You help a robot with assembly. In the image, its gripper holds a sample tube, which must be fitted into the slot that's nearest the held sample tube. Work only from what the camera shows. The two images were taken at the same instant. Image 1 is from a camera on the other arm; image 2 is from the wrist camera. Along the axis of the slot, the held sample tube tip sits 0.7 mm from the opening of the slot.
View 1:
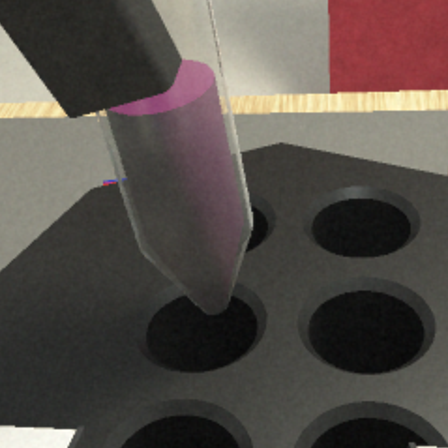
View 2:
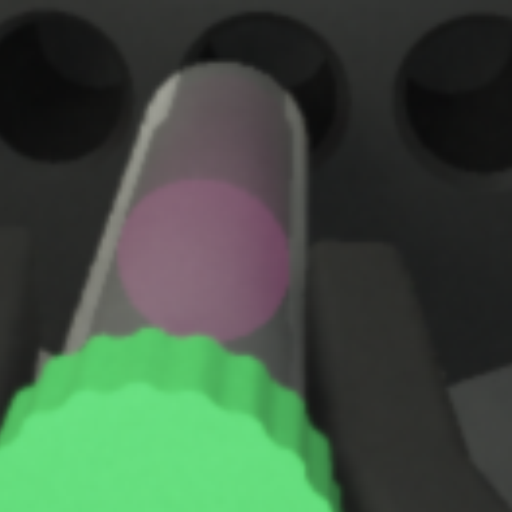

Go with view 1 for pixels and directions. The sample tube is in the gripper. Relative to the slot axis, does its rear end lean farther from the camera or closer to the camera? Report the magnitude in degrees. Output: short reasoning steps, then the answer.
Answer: Leading end at [214, 305]
30 mm back along its center line: [183, 181]
If it were straight, that would be at [195, 181]
The difference has a component of 1.9 px farther from the camera
At about 3.2 px/mm, that's 1.9 / 3.2 = 0.6 mm
Its rear end leans asin(0.6 / 30) = 1° that way, so its leading end points closer to the camera
Answer: Farther, 1°
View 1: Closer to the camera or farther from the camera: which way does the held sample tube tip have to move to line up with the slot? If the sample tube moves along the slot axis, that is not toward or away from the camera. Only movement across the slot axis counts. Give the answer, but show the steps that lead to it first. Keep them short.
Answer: View 1: leading end at [214, 305], slot at [200, 322]
View 2: leading end at [233, 84], slot at [261, 99]
Let g be the gap along the axis, d the offset away from view 1's camera, and s the offset to the right in view 1
s ≈ 3.3 mm
In view 1 it looks 2.8 mm out along the axis: 0.71 g + 0.7 d - 0.01 s = 2.8
In view 2 it looks -4.4 mm across the axis (right is positive): -0.93 d - 0.37 s = -4.4
Solving: g = 0.6 mm, d = 3.4 mm
Answer: Closer
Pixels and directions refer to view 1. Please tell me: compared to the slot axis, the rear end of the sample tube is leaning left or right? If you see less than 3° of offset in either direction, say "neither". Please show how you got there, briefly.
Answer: Leading end at [214, 305]
30 mm back along its center line: [183, 181]
If it were straight, that would be at [195, 181]
The difference has a component of 12.6 px left
At about 5.74 px/mm, that's 12.6 / 5.74 = 2.2 mm
Its rear end leans asin(2.2 / 30) = 4° that way, so its leading end points right
Answer: Left
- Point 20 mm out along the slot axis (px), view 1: [186, 243]
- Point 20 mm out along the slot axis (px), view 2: [255, 149]
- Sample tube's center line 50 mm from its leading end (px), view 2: [201, 268]
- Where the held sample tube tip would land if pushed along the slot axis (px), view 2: [233, 82]
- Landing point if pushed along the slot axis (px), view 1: [215, 307]
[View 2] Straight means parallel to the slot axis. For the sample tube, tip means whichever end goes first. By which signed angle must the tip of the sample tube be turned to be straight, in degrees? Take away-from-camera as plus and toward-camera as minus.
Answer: +4°
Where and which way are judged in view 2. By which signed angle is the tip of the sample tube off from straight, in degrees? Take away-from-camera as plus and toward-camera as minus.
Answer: -4°
